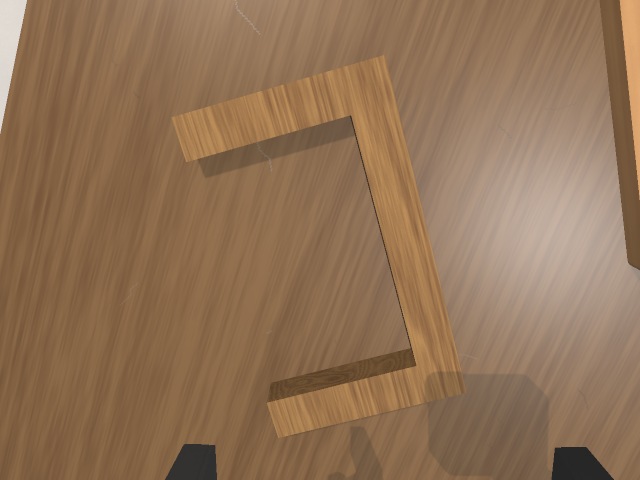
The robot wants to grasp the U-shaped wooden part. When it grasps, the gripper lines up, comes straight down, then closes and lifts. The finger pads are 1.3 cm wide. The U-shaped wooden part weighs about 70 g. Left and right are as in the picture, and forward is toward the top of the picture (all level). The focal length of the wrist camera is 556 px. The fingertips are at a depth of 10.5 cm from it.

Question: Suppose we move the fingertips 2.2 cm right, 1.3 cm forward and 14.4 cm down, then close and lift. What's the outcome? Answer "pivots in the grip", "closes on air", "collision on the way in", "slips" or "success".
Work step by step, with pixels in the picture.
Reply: Open fingertips: (332, 236) and (477, 236)
Their height above the table: 2.3 cm
Way in: clear.
Between the pads: nothing. They close 0.3 cm short of it.
Answer: closes on air

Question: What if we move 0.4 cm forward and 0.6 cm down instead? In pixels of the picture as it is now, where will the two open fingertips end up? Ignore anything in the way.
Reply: (222, 437) and (541, 439)
